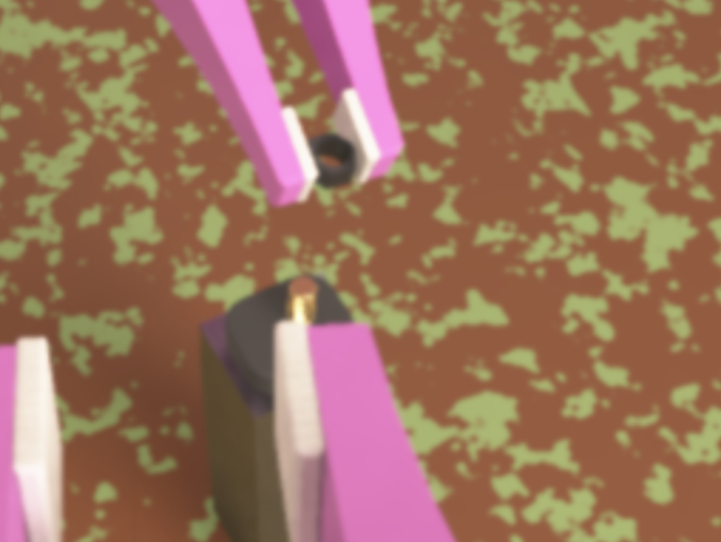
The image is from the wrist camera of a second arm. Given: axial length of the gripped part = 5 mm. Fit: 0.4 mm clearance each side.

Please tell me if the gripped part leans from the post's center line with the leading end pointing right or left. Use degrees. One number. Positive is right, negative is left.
-9
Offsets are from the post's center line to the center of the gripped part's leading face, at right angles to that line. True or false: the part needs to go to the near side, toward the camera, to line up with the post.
True
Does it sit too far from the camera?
Yes.
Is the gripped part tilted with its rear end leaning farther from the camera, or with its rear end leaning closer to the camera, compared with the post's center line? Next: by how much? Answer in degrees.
farther, 4°
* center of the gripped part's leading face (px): (326, 169)
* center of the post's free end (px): (303, 286)
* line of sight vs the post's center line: 34°
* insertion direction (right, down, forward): [0.01, 0.48, 0.88]
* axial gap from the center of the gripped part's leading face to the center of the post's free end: 40 mm
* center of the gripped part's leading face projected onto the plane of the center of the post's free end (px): (316, 283)
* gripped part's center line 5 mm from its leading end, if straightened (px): (328, 153)
